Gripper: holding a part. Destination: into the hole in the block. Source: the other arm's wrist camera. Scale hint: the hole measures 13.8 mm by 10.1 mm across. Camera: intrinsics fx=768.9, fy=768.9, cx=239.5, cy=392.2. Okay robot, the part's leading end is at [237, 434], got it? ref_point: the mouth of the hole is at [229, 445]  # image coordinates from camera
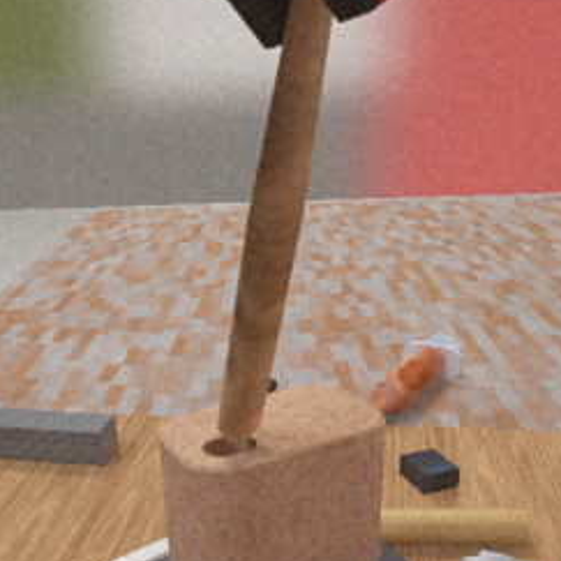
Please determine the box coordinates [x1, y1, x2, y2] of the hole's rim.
[202, 434, 256, 456]
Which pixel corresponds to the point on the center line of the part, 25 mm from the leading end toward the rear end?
[250, 358]
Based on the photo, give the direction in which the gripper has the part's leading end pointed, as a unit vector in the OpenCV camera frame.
[-0.12, 0.72, 0.68]
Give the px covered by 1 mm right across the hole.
4.1
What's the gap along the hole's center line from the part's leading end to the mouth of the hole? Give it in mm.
2.4 mm
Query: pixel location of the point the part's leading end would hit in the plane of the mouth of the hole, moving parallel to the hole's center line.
[237, 442]
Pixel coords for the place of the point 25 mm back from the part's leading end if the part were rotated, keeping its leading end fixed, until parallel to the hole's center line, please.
[233, 338]
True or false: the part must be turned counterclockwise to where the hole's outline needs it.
False
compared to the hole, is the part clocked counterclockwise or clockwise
counterclockwise
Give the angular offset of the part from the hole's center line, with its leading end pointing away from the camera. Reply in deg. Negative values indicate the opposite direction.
+20
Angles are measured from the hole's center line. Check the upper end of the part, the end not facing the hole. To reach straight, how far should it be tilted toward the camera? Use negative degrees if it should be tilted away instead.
-20°
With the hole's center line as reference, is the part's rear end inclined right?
Yes
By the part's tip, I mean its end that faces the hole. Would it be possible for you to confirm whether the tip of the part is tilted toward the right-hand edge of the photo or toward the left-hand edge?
It is tilted toward the left-hand edge.
